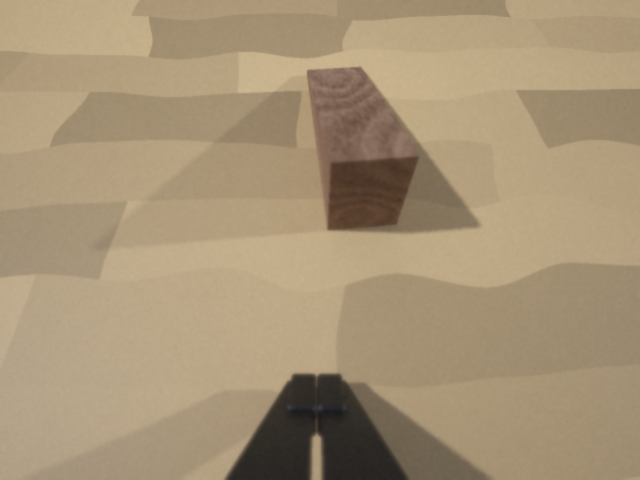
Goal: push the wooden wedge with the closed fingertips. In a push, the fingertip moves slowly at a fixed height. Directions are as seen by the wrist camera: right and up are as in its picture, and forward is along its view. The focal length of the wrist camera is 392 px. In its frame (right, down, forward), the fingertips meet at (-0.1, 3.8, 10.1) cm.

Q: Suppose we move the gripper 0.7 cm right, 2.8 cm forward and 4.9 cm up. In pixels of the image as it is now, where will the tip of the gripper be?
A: (339, 206)

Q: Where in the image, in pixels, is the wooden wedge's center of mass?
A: (352, 140)

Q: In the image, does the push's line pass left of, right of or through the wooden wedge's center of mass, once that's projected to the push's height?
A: Through it

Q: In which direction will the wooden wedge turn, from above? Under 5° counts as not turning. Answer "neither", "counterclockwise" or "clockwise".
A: neither

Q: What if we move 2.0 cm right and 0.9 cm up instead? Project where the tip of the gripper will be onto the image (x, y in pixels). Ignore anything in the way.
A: (392, 350)

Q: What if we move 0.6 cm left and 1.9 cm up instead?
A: (294, 313)

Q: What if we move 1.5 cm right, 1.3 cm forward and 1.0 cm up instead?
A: (367, 334)
